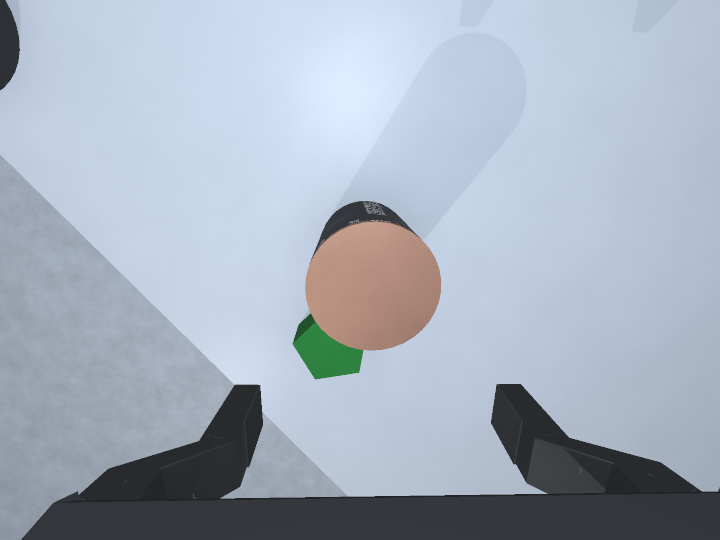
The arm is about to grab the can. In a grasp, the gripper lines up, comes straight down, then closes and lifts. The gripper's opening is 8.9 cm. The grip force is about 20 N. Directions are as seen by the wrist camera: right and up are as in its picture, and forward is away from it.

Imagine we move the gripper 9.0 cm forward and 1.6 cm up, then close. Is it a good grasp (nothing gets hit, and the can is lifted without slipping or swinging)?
No.

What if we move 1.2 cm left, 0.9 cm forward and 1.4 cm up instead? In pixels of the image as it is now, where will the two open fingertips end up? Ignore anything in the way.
(237, 362) and (455, 362)

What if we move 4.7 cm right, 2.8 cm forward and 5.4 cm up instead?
(381, 264) and (571, 265)

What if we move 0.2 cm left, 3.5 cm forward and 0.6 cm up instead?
(278, 363) and (462, 363)

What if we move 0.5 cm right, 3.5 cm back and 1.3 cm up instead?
(244, 406) and (556, 404)
